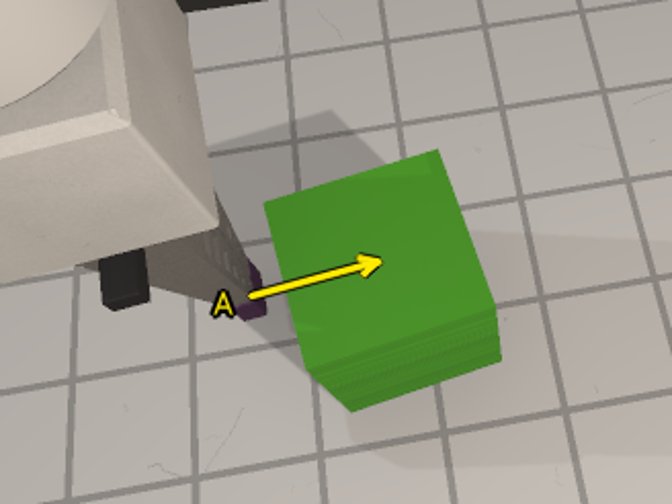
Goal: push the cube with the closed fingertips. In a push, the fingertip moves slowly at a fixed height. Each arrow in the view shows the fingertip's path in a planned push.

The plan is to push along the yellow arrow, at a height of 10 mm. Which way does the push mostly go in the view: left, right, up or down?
right

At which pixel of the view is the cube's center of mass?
(392, 288)

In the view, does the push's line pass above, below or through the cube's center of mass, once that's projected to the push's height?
Above it

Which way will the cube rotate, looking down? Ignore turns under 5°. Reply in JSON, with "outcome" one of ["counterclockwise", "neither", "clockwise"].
{"outcome": "clockwise"}
